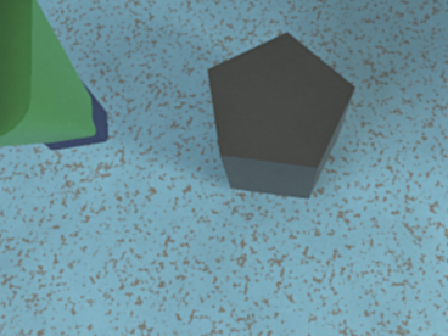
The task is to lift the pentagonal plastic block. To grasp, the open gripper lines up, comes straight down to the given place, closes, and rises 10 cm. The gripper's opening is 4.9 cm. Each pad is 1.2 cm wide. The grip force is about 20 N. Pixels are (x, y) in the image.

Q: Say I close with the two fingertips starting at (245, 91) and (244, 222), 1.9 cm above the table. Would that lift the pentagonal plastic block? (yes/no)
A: no
